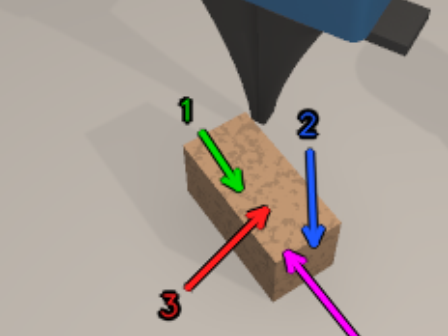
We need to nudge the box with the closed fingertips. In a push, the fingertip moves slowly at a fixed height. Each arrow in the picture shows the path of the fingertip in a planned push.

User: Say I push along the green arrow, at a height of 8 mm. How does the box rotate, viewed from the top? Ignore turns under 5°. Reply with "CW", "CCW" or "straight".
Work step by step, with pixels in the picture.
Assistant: The push goes from (202, 132) to (239, 188).
In the picture, it goes mostly down.
The center of mass is at (259, 205). Projected to the push's height, it's at (258, 217).
The push's line passes through the center of mass.
Pushing down, through the center of mass, slides it with almost no turn.
Answer: straight
